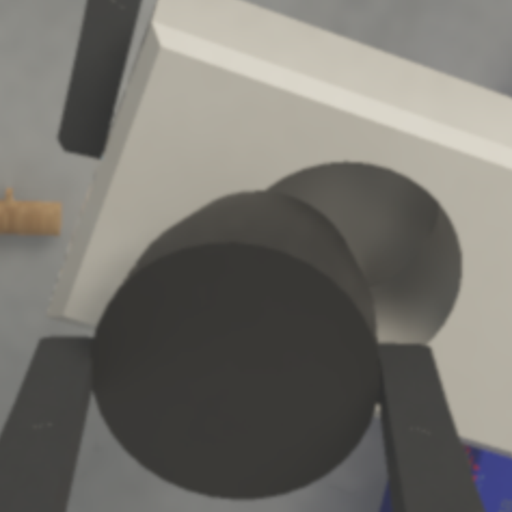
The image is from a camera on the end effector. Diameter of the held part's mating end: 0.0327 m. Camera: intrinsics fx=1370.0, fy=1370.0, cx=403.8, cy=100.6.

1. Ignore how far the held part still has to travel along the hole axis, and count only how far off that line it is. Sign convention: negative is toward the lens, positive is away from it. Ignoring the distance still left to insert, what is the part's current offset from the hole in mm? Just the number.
-0.8
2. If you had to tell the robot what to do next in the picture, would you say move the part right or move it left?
I'd say move it right.
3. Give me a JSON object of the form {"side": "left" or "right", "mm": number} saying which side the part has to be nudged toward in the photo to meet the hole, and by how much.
{"side": "right", "mm": 11.4}
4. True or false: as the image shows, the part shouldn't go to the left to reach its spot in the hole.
True
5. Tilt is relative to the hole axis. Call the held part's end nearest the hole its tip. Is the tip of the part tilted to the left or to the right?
The tip is tilted to the right.
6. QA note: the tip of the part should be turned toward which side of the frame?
Left
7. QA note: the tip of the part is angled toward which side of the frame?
Right
